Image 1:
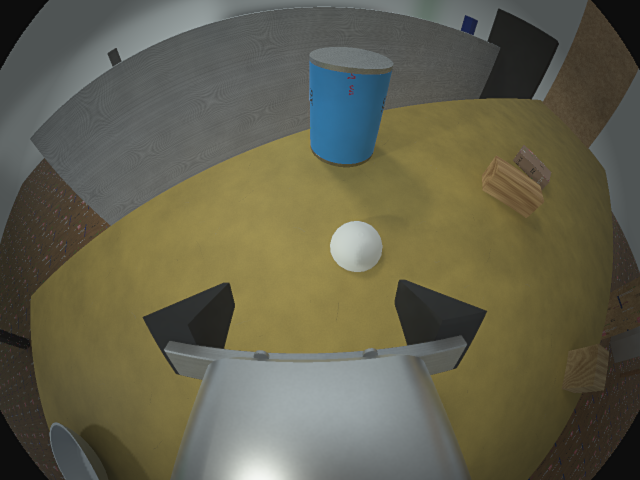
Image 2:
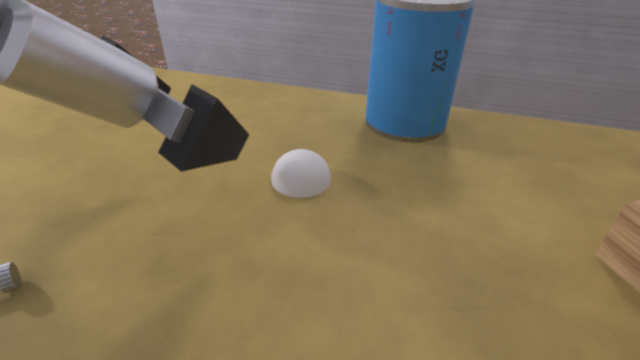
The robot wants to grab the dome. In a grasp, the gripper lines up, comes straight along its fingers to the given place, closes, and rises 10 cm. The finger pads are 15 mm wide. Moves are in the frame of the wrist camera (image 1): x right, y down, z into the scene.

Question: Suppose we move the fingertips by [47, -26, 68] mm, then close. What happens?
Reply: It's held firmly, and lifts cleanly.

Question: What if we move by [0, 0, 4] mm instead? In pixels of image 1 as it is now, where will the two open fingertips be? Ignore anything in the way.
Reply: [235, 292] and [393, 289]

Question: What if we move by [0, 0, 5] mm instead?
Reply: [235, 292] and [393, 289]

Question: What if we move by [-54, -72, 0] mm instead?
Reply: [159, 172] and [295, 158]

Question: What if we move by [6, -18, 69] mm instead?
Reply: [269, 253] and [376, 251]
